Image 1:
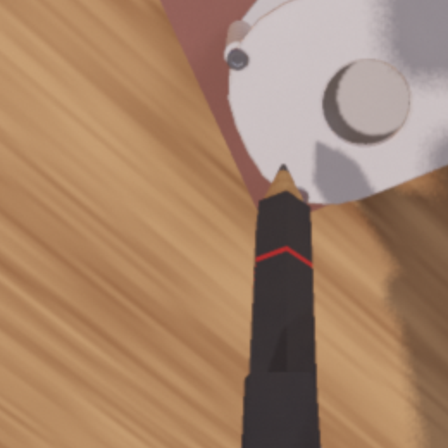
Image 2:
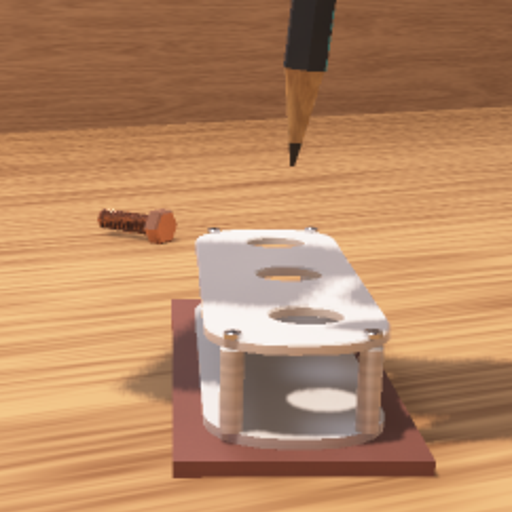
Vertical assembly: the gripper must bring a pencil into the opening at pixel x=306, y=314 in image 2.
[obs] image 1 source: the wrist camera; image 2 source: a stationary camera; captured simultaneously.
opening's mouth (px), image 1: [366, 105]
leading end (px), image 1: [283, 165]
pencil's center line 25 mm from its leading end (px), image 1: [282, 238]
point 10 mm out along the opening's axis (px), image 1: [370, 121]
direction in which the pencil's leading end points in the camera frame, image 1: [-0.03, -0.58, 0.81]
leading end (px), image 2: [292, 166]
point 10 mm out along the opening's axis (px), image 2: [308, 269]
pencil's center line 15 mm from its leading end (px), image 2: [302, 86]
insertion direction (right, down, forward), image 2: [0.01, 0.92, 0.39]
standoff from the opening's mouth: 33.5 mm
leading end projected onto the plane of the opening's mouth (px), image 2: [286, 331]
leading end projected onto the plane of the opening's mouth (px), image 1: [282, 106]
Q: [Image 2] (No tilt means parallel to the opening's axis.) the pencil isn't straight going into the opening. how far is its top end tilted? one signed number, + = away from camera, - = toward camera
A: -2°
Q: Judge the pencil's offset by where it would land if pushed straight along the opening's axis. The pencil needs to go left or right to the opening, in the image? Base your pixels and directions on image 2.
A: Right
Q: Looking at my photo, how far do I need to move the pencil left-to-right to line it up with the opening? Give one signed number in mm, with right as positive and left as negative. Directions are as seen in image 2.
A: +4.2 mm
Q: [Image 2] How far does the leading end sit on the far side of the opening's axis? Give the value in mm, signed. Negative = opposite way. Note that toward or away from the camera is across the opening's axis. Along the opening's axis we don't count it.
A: -15.1
